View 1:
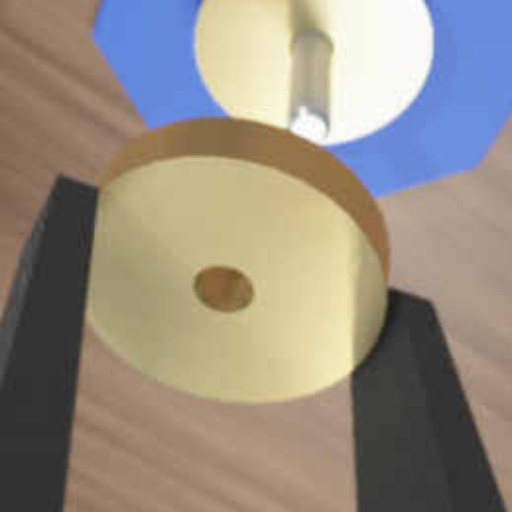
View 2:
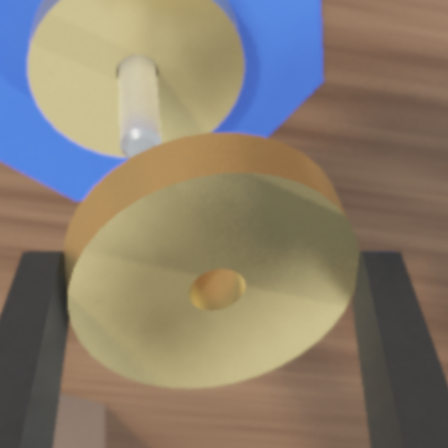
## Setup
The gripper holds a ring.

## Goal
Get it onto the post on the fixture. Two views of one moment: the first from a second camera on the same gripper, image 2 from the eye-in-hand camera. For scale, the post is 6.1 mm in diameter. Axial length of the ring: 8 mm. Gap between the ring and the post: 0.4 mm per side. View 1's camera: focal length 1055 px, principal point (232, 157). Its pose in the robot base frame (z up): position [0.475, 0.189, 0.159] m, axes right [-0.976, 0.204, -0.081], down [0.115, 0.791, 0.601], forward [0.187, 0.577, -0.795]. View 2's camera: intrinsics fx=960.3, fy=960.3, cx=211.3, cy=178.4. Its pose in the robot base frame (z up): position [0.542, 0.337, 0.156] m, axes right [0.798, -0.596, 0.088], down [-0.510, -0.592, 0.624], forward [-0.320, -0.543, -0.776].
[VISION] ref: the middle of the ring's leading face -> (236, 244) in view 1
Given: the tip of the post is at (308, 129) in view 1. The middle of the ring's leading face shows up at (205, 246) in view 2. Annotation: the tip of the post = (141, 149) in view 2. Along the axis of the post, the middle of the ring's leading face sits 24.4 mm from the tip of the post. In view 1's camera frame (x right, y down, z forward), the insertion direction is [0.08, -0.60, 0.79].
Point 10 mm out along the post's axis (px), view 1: (306, 175)
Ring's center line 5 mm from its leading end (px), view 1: (228, 272)
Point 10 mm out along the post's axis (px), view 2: (143, 192)
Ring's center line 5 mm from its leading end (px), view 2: (212, 273)
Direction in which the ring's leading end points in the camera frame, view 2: [-0.19, -0.61, 0.77]
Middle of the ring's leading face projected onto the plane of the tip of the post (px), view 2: (191, 132)
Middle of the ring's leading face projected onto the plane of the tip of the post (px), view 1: (250, 122)
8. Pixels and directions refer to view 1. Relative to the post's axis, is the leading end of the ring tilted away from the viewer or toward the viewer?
Away
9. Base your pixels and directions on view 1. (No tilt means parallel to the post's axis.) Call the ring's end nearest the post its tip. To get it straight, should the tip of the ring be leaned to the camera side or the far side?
Lean it 2° to the camera side.
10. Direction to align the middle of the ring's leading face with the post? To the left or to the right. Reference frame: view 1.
Right
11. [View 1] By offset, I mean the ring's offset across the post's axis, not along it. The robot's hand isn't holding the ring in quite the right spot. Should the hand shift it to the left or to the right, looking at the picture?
It should shift it to the right.
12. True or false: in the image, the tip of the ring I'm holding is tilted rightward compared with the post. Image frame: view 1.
True
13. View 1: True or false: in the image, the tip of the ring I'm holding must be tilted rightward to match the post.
False
